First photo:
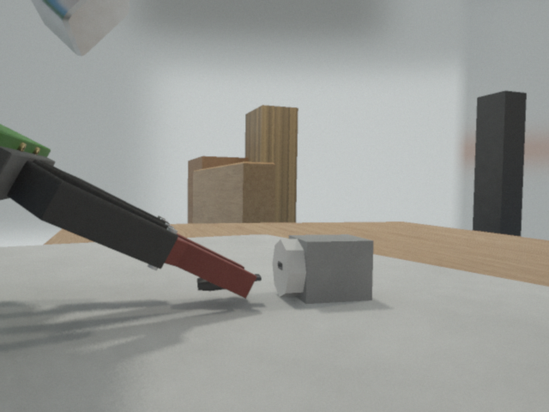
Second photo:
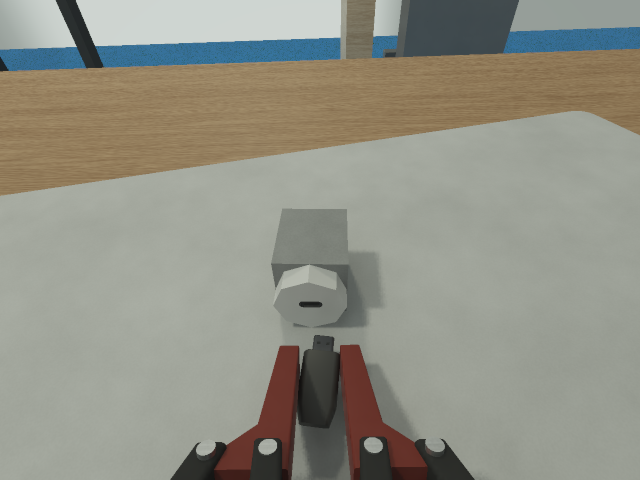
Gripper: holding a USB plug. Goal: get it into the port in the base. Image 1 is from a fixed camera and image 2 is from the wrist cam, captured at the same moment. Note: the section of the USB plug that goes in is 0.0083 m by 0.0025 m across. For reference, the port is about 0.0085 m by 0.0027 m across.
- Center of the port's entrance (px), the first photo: [280, 265]
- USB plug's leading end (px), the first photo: [260, 277]
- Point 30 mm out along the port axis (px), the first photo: [225, 267]
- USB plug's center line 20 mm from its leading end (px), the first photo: [221, 281]
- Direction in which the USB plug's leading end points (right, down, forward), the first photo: [0.98, -0.08, 0.19]
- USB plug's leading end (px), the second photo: [324, 336]
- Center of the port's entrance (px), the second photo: [310, 304]
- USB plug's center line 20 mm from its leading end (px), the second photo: [318, 387]
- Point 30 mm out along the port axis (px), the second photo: [305, 372]
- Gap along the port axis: 12.5 mm
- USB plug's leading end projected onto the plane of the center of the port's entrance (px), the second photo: [325, 311]
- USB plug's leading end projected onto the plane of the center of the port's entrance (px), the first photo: [283, 276]
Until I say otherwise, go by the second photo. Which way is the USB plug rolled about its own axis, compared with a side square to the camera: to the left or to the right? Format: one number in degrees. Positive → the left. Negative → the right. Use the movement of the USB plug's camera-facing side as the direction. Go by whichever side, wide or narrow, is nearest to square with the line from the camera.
3
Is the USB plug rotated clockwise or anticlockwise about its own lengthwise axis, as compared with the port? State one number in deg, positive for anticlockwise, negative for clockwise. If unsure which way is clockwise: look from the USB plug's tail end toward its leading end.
-1
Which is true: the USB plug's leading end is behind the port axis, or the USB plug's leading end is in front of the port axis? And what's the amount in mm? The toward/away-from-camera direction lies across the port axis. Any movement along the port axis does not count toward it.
Behind, 4.2 mm
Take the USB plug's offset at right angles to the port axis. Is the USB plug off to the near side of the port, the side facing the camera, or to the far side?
far
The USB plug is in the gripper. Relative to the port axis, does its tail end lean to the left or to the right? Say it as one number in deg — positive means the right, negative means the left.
-4
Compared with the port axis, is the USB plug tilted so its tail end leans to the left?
Yes
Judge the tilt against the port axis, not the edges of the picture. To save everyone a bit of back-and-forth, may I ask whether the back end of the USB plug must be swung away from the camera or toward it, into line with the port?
Toward
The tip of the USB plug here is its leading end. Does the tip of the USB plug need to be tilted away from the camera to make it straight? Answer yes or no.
yes
